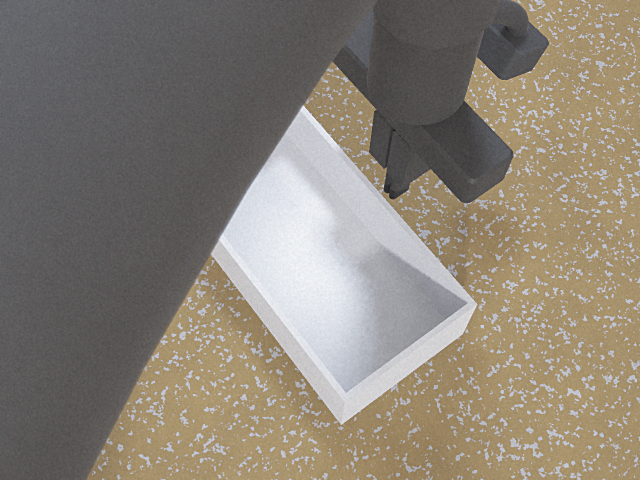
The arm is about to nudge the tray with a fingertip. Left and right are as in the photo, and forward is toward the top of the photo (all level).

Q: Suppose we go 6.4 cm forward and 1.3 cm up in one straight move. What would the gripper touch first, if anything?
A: Nothing
